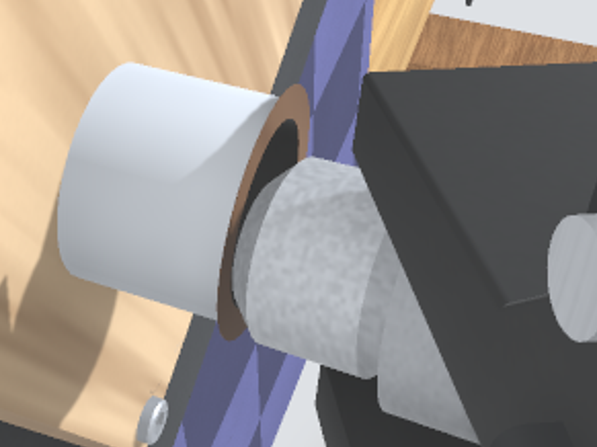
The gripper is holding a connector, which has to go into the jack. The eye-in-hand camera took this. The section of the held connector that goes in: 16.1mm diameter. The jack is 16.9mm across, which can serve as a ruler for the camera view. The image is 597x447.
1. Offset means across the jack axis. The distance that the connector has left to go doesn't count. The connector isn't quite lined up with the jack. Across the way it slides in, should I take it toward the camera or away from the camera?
away
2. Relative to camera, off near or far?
Near
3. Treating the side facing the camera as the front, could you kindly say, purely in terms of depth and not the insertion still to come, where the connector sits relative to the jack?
In front of it
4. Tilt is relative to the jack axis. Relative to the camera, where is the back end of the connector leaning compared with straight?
Toward the camera
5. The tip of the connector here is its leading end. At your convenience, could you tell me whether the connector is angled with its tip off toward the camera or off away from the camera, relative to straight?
Away
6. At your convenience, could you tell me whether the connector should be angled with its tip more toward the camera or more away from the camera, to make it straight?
Toward
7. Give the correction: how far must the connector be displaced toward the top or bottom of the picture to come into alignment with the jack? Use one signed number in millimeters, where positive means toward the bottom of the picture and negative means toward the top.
-2 mm
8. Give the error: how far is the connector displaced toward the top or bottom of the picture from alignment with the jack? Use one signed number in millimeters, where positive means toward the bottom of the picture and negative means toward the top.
+2 mm
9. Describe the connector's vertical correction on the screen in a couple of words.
Move it up
